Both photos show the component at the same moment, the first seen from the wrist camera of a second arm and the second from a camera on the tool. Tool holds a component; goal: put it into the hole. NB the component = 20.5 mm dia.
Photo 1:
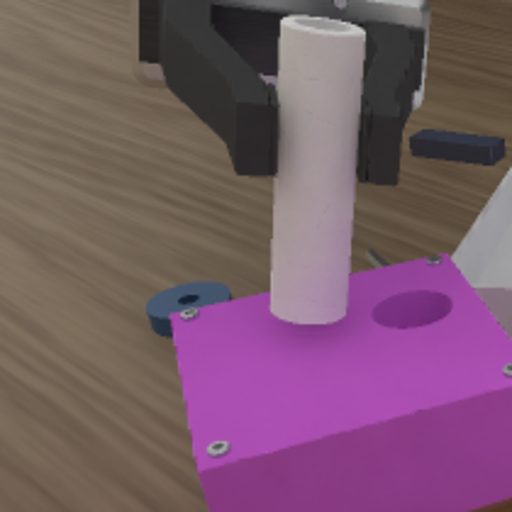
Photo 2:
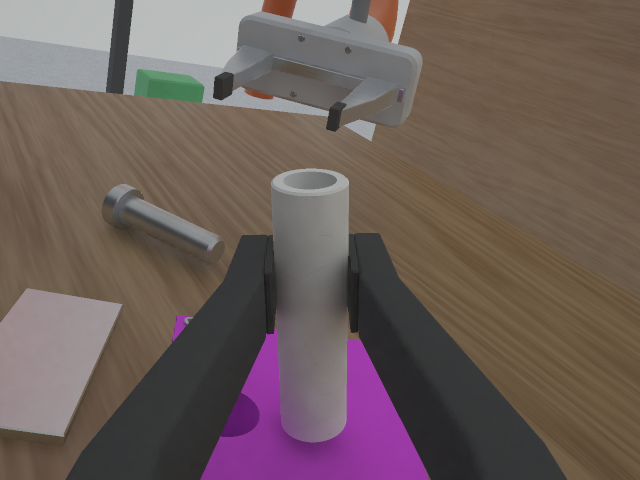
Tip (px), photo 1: (308, 309)
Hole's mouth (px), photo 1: (412, 308)
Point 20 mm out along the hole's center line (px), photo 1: (401, 246)
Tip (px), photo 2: (313, 419)
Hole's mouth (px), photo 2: (223, 411)
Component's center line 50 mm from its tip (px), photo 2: (311, 278)
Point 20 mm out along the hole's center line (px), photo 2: (234, 358)
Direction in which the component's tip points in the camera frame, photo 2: [0.01, 0.91, 0.42]
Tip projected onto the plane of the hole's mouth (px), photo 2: (310, 431)
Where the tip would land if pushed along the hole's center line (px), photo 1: (312, 324)
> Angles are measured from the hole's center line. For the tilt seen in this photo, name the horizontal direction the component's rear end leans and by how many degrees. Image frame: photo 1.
Right, 13.7°
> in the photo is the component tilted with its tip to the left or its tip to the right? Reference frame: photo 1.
left
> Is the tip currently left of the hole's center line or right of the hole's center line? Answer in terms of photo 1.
Left
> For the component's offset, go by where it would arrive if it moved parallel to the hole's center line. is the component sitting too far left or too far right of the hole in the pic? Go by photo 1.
too far left
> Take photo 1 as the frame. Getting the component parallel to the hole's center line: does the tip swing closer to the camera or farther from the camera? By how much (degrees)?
Farther, 1.9°
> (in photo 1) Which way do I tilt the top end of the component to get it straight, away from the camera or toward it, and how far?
Toward the camera, 1.9 degrees
